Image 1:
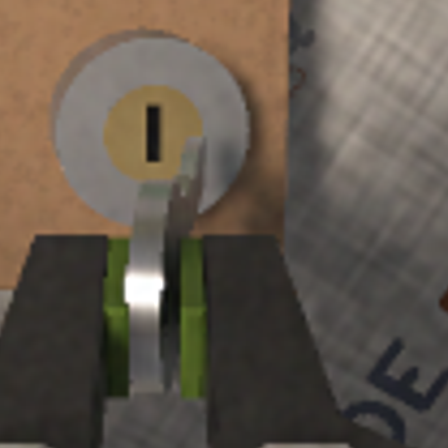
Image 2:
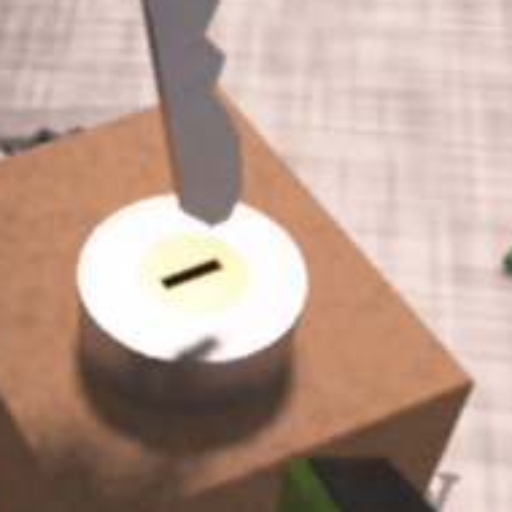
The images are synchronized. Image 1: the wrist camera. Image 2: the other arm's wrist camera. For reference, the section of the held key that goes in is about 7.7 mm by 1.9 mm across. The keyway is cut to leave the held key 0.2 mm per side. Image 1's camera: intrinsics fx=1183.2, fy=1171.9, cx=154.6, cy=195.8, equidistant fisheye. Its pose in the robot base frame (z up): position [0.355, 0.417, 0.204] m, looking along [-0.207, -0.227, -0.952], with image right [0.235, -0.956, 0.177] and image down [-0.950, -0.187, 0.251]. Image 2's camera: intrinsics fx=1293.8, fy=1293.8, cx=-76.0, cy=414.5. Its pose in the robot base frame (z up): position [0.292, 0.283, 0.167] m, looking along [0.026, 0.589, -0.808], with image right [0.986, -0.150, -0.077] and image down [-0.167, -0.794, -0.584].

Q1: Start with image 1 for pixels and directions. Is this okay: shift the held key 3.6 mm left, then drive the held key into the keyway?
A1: No. Swing the held key's back end 17 degrees right and 5 degrees toward the top of the picture, pivoting on its tip. Then make that move, and slide it straight in.
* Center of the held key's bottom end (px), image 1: [198, 153]
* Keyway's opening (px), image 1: [153, 134]
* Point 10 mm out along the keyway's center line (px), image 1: [167, 149]
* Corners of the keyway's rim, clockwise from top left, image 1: [145, 105], [161, 104], [161, 162], [145, 163]
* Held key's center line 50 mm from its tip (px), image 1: [145, 326]
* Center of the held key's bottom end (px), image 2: [216, 221]
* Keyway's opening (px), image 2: [191, 274]
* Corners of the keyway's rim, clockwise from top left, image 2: [156, 279], [216, 256], [226, 269], [165, 292]
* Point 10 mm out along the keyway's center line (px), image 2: [199, 214]
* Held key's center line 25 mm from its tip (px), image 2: [183, 9]
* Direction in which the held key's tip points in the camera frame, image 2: [0.27, 0.74, 0.61]
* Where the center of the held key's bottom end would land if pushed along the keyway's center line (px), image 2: [205, 294]
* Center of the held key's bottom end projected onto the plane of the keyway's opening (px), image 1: [179, 133]
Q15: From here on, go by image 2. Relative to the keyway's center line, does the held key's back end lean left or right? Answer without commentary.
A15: Left
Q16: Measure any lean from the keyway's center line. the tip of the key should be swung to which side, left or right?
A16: left
